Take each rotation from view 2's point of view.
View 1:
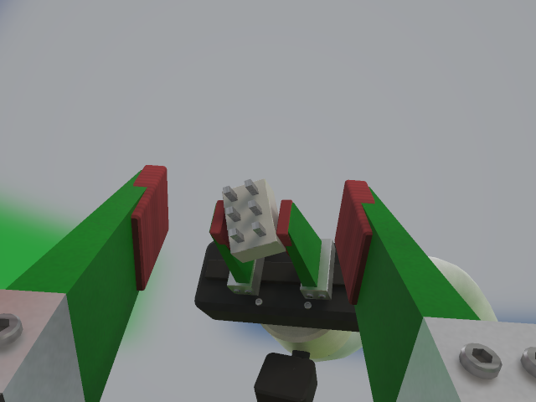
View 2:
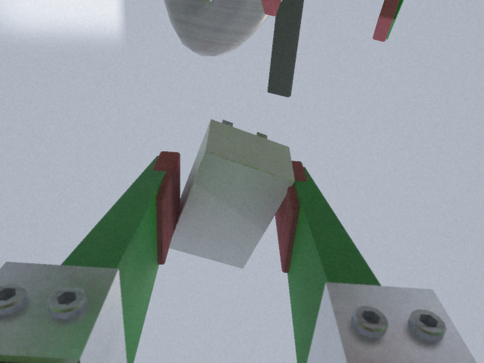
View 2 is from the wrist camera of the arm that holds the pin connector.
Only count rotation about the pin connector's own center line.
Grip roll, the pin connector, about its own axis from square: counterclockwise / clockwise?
Clockwise
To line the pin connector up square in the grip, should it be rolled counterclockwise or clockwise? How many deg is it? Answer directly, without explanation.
17° counterclockwise
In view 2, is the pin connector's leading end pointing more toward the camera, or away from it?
Away
